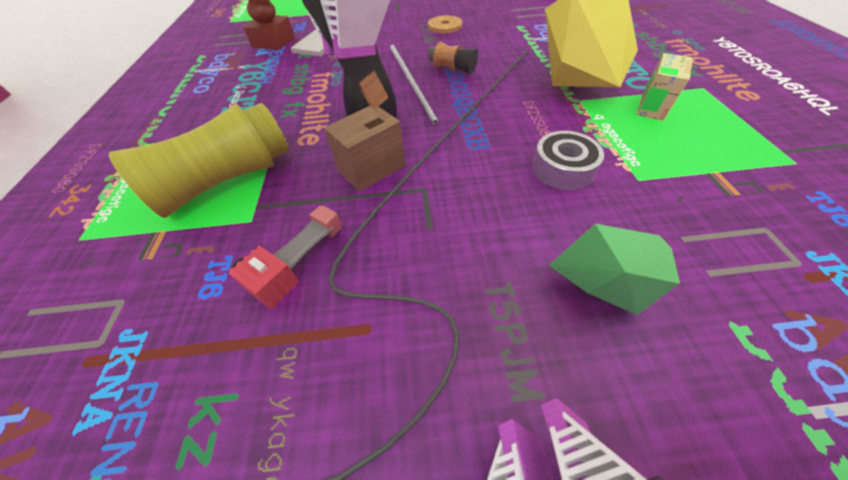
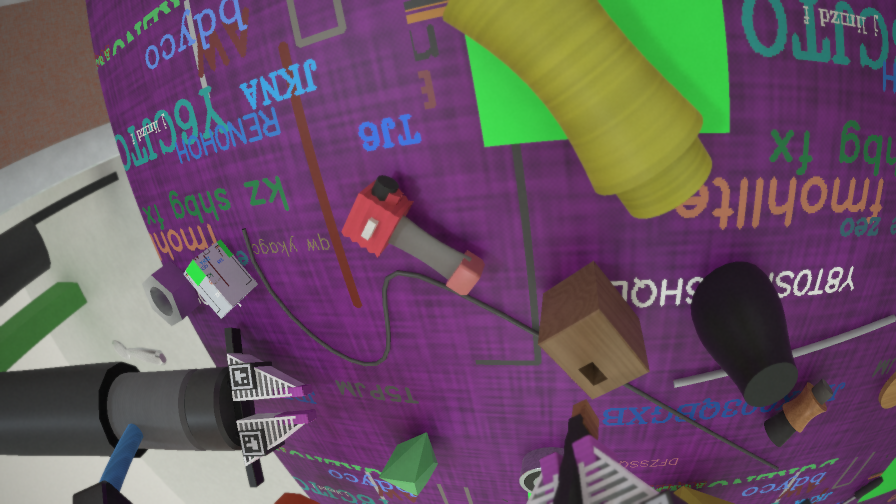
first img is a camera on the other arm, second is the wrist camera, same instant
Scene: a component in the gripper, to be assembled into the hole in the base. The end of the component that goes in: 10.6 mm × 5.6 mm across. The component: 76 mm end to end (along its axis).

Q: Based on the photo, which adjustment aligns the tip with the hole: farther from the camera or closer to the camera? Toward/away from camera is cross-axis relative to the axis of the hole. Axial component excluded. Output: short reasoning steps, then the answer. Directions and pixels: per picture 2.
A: Picture 2: tip at [586, 411], hole at [593, 374]
Picture 1: tip at [379, 102], hole at [374, 123]
Let g be the gap along the axis, d the offset away from picture 2's camera, and s the offset to the right in picture 2
s ≈ -2.9 mm
In picture 2 it looks 14.3 mm out along the axis: 0.71 g + 0.71 d + 0.01 s = 14.3
In picture 1 it looks 5.2 mm across the axis (right is positive): 1.0 d + 0.05 s = 5.2
Solving: g = 14.8 mm, d = 5.3 mm
Answer: Closer

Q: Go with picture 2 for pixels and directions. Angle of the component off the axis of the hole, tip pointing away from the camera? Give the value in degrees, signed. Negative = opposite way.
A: +19

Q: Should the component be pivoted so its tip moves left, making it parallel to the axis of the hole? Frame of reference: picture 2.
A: Yes

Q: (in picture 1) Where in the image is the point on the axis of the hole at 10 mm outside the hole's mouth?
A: [371, 108]

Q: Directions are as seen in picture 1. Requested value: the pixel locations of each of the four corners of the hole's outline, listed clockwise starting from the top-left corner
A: [363, 124], [378, 117], [385, 121], [369, 129]

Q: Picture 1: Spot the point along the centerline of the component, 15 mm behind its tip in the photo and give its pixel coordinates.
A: [366, 79]

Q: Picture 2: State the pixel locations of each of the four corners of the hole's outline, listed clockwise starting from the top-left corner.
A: [577, 369], [592, 361], [608, 378], [593, 385]

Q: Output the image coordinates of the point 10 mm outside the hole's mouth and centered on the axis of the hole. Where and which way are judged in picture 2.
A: [593, 392]

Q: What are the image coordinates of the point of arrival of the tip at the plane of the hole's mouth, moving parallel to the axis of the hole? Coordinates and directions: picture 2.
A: [586, 383]

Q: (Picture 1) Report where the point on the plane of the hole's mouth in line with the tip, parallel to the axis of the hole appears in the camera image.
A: [383, 124]

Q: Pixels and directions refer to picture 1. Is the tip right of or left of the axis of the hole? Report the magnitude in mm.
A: 5.3 mm right

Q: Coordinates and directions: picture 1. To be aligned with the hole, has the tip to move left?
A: Yes

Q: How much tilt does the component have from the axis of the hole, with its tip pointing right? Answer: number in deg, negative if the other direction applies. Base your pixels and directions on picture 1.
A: +19
